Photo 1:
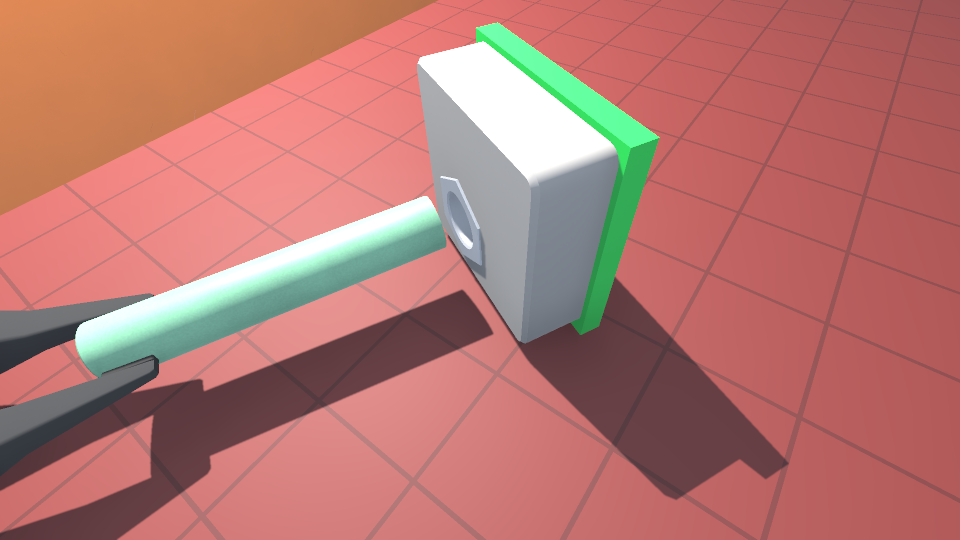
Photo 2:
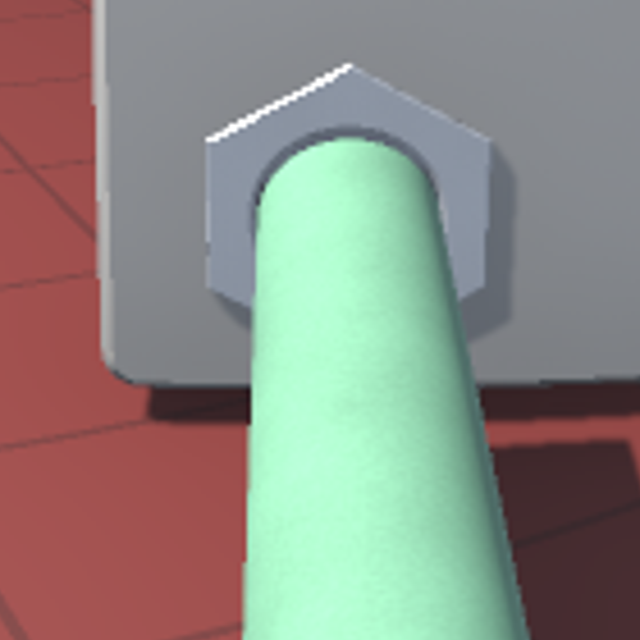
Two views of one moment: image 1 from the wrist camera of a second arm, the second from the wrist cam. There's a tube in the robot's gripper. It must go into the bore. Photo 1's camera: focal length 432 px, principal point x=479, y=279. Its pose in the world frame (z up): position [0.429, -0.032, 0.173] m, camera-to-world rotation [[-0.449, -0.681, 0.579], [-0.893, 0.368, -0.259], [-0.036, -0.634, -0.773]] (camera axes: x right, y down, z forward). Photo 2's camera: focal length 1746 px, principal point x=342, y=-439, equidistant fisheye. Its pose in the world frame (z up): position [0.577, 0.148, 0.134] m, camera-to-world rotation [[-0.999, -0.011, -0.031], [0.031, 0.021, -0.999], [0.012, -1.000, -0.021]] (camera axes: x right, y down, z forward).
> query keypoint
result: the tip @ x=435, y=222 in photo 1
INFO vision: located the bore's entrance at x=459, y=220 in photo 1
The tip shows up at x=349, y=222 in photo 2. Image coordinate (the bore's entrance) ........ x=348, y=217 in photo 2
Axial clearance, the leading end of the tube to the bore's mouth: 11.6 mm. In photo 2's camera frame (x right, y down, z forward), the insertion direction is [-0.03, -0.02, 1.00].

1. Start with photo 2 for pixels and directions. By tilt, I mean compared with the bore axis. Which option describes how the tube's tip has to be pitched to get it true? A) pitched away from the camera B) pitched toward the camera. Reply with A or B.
A
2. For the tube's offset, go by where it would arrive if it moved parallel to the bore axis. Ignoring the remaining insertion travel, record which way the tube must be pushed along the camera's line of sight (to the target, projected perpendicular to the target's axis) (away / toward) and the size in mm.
Away, 4.1 mm
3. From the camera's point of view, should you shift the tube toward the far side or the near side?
The far side
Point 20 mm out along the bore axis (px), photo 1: x=419, y=235
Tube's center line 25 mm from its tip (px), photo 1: x=382, y=242
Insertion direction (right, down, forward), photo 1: [0.89, -0.37, 0.26]
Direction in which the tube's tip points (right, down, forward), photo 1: [0.89, -0.39, 0.23]
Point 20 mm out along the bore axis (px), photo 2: x=353, y=274
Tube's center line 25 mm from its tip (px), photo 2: x=356, y=305
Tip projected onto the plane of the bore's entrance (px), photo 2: x=346, y=191
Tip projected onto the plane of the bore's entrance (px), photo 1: x=458, y=213
